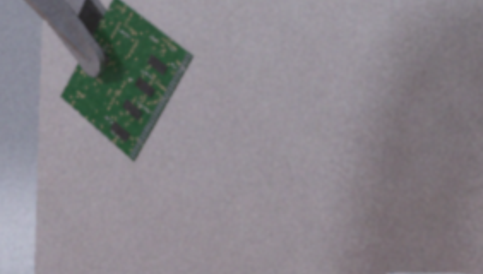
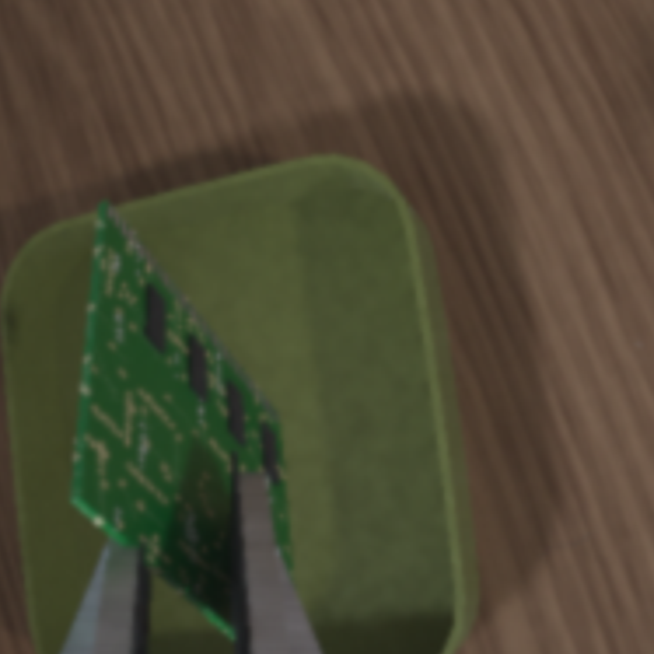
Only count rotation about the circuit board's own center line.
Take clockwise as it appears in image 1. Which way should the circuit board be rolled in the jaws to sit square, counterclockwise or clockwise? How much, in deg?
30° counterclockwise

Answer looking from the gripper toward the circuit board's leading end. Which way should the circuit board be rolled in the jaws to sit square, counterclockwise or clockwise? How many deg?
30° clockwise
